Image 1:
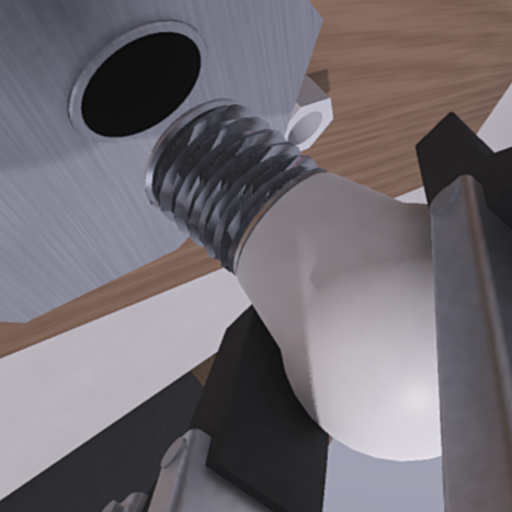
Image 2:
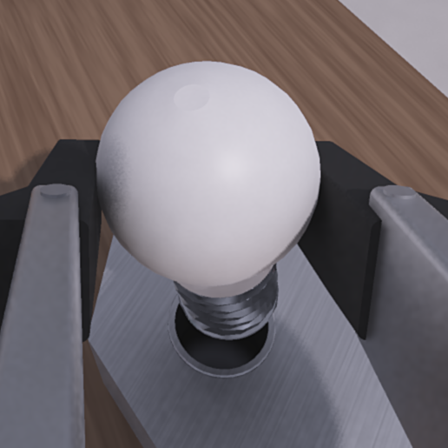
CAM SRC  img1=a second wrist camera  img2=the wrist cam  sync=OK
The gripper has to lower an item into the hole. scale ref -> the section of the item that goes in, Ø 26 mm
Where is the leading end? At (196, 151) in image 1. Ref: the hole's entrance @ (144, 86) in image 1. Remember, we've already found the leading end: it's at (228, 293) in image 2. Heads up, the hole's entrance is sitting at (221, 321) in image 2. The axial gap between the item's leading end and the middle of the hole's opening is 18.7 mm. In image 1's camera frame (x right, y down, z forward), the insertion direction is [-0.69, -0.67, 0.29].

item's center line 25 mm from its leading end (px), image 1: (288, 228)
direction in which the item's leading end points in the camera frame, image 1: [-0.76, -0.57, 0.32]
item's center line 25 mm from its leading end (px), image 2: (219, 245)
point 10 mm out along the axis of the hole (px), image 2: (222, 306)
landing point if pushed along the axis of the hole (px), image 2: (225, 322)
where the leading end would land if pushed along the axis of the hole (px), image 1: (140, 90)

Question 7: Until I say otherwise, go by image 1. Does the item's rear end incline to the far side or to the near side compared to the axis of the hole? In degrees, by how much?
3° to the near side

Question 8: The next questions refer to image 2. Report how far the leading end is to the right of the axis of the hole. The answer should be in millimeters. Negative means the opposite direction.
1.2

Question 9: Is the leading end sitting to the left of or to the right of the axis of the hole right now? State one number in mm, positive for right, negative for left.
1.2
